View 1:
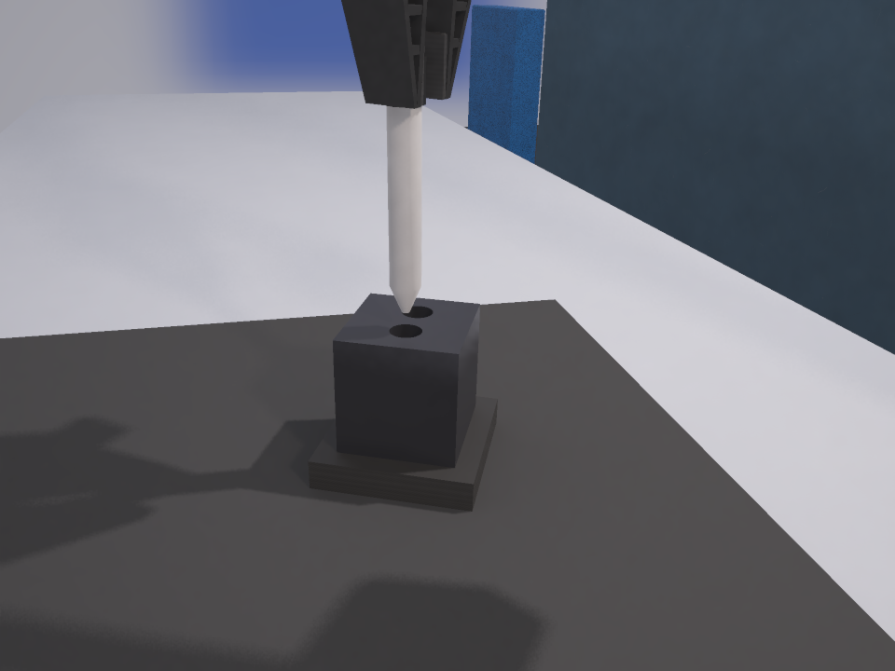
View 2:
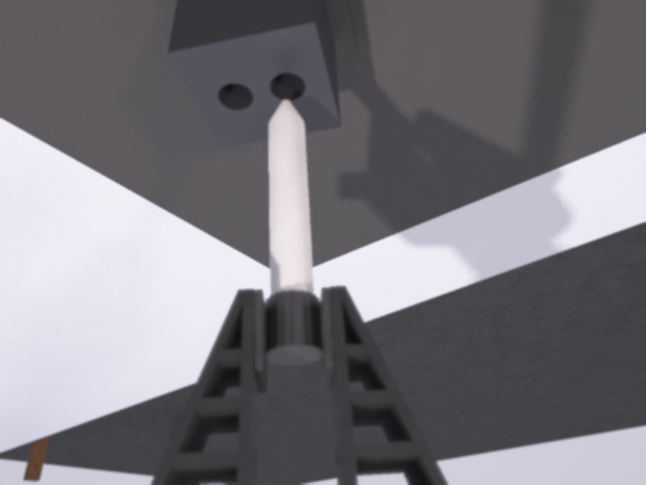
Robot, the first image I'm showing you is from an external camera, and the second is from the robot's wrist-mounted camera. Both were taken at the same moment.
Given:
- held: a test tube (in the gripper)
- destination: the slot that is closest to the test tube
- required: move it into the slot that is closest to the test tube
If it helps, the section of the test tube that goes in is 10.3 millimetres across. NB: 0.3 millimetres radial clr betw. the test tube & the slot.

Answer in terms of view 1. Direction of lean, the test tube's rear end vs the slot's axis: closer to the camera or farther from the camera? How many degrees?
1.1° closer
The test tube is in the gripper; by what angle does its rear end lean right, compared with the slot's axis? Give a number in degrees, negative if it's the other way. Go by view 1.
-0.6
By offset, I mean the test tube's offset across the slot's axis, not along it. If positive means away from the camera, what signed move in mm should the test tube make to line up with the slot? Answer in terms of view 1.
-0.7 mm
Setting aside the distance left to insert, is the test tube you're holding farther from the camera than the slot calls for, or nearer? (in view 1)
Farther
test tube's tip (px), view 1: [405, 311]
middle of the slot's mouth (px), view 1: [405, 330]
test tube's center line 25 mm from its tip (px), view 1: [405, 238]
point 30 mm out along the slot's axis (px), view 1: [406, 243]
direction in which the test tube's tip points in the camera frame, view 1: [-0.01, 0.91, 0.42]
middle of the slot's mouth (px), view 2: [287, 87]
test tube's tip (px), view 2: [285, 103]
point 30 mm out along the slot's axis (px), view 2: [288, 162]
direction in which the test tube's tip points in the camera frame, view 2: [-0.06, -0.85, 0.53]
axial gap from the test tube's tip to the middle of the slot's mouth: 6.5 mm
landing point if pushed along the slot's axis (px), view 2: [285, 88]
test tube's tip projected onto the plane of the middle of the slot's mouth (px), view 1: [405, 330]
